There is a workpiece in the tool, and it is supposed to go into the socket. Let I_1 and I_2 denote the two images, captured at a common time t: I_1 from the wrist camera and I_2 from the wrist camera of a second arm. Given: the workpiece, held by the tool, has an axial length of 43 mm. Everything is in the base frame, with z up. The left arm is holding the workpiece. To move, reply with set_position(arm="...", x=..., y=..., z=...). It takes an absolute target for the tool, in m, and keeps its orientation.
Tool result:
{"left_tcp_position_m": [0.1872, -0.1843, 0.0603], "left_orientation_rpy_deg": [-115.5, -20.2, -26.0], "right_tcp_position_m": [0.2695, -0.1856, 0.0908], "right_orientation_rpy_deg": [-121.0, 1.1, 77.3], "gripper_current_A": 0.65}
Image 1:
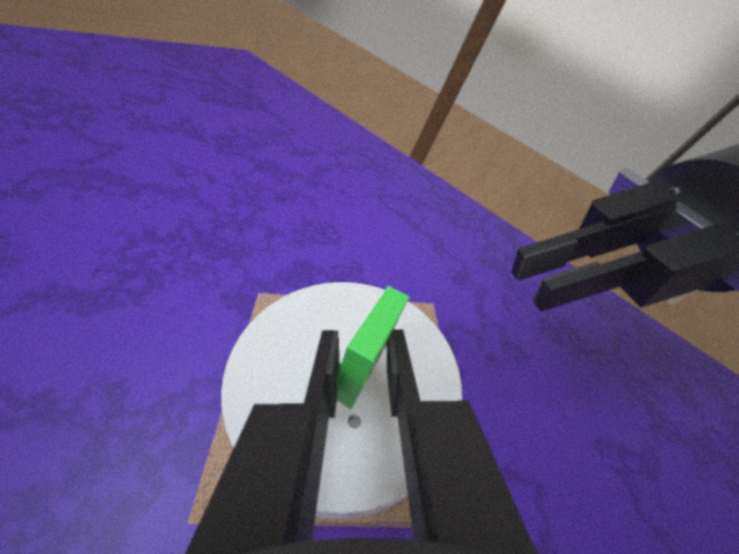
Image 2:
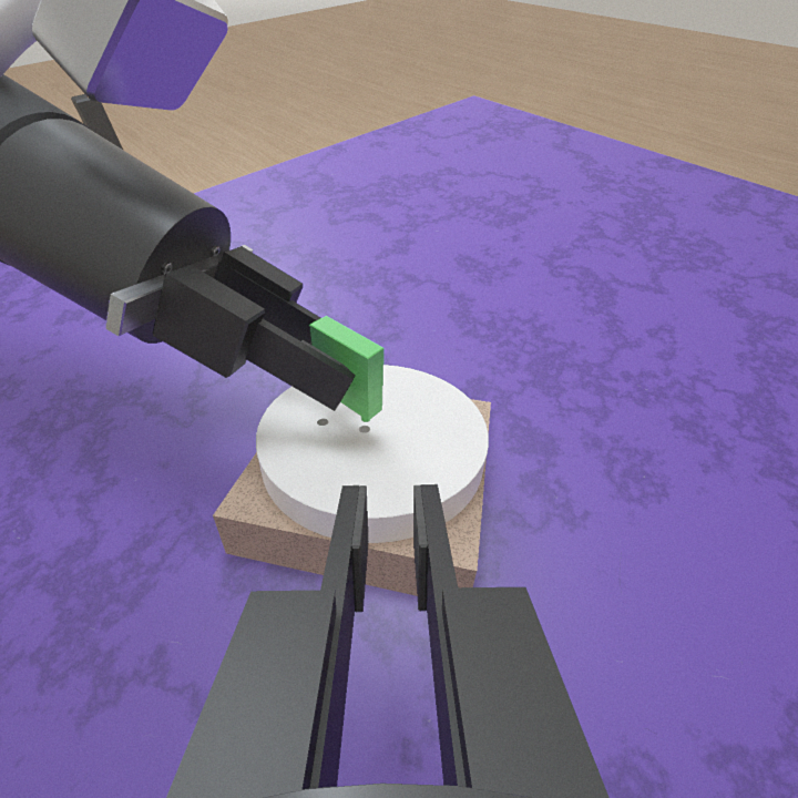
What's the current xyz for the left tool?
[0.1872, -0.1843, 0.0603]
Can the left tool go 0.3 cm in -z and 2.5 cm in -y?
set_position(arm="left", x=0.1872, y=-0.2093, z=0.0573)
